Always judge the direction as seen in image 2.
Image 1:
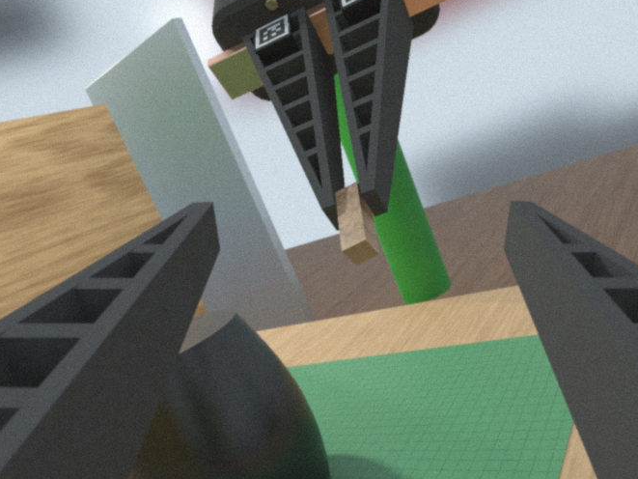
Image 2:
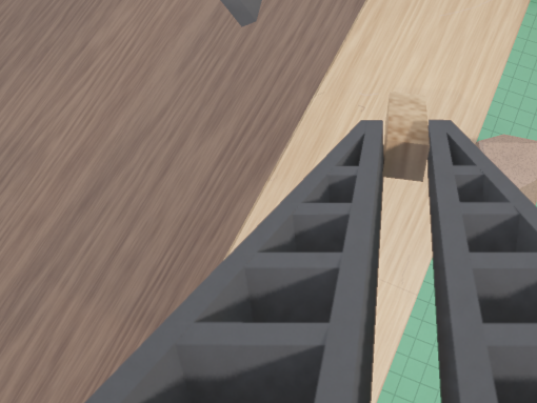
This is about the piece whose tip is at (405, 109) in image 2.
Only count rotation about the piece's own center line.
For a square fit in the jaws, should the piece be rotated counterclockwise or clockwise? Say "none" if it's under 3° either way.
Counterclockwise
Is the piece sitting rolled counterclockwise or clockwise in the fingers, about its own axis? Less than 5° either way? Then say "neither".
Clockwise
